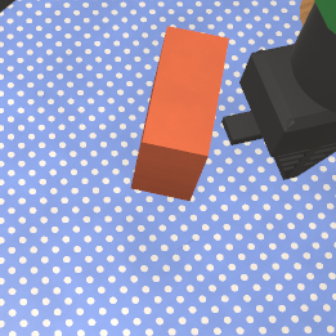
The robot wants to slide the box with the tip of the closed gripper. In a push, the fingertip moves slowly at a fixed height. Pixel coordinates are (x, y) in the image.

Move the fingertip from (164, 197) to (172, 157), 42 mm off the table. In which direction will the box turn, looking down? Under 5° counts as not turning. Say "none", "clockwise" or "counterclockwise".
none
